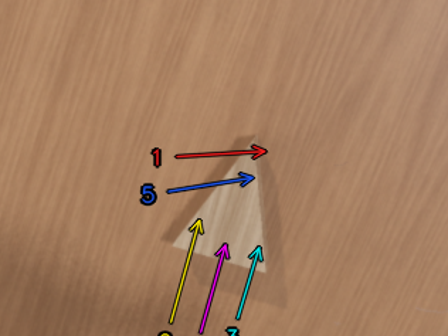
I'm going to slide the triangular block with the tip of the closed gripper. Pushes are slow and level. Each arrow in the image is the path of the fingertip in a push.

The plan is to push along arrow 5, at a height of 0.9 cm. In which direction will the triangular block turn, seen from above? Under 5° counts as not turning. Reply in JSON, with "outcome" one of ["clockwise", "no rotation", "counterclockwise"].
{"outcome": "clockwise"}
